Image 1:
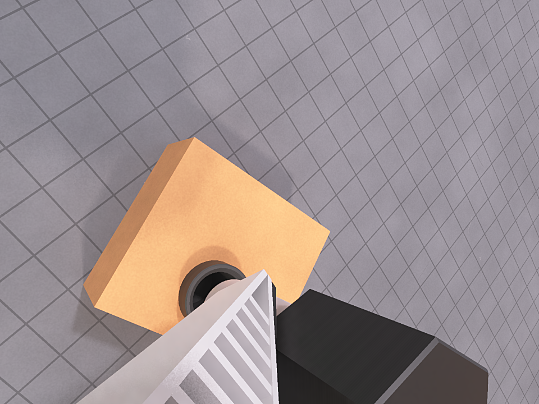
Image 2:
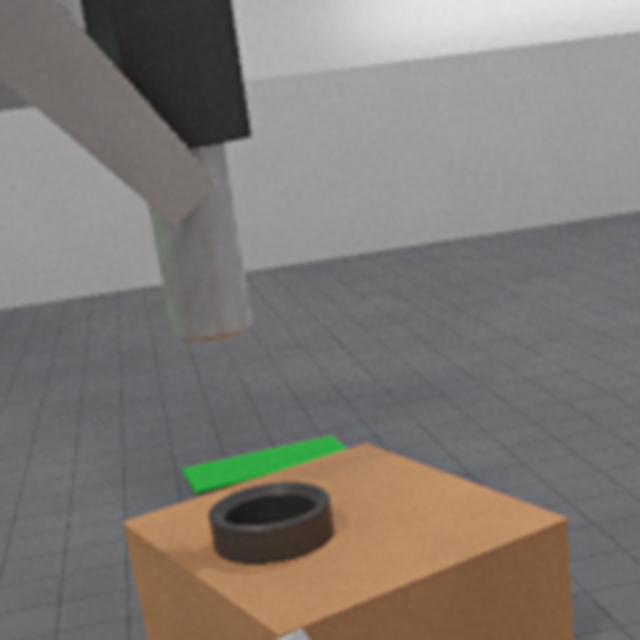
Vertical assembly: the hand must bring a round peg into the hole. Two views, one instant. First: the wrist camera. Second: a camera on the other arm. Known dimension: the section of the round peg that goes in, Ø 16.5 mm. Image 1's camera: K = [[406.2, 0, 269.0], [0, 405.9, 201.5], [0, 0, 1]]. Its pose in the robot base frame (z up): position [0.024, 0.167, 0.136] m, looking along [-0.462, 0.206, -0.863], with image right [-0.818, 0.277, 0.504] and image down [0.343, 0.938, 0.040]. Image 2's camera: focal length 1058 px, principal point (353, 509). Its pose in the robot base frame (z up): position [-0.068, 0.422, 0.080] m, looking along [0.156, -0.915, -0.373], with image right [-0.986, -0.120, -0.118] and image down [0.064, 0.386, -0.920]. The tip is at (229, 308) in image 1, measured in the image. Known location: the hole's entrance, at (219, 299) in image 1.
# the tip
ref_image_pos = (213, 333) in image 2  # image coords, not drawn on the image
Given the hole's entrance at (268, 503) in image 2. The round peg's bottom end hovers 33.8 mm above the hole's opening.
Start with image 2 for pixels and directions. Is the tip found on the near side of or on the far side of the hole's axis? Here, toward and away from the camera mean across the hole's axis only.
Far side

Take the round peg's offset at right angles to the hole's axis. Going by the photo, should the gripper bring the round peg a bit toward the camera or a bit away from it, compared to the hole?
A bit toward the camera, 12.9 mm.

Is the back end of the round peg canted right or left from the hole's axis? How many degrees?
0°

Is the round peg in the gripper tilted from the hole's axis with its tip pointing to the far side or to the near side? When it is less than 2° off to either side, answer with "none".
none

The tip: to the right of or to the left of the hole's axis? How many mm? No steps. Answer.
5.5 mm left

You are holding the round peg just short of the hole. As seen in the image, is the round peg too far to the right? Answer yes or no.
No
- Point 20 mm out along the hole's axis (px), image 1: (244, 314)
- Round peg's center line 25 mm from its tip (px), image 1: (276, 339)
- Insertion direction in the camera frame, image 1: [-0.50, -0.04, 0.86]
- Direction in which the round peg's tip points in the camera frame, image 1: [-0.50, -0.04, 0.86]
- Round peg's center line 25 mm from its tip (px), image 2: (191, 207)
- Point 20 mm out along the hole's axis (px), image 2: (253, 410)
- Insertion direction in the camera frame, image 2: [0.12, 0.92, 0.37]
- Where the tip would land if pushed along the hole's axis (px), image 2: (239, 487)
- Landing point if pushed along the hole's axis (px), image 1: (187, 282)
